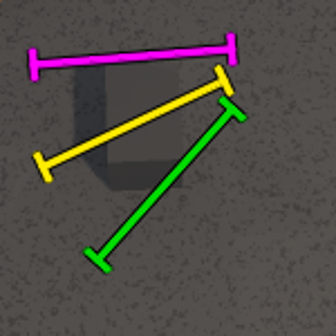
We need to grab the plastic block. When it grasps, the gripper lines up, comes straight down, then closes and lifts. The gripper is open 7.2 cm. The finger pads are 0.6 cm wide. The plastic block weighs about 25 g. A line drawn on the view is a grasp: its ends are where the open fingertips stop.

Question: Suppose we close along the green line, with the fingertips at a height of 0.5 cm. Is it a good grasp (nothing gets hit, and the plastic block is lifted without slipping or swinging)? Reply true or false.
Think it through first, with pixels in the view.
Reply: Open fingertips: [97, 260] and [232, 109]
Way in: clear.
The fingers overlap it by 2.7 cm from their tips.
They meet a corner or a slope.
That's too steep for friction to hold.
Answer: false
